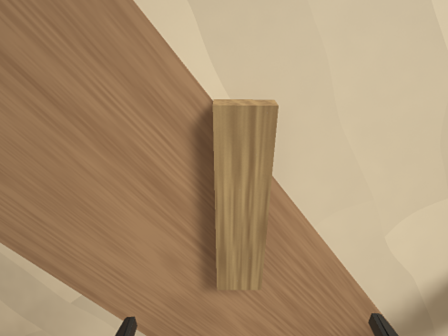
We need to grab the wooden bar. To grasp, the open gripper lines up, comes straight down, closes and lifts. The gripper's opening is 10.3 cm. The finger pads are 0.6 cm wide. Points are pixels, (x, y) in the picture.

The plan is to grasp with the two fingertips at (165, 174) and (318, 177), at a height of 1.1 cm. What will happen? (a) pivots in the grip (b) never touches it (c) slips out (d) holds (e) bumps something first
d
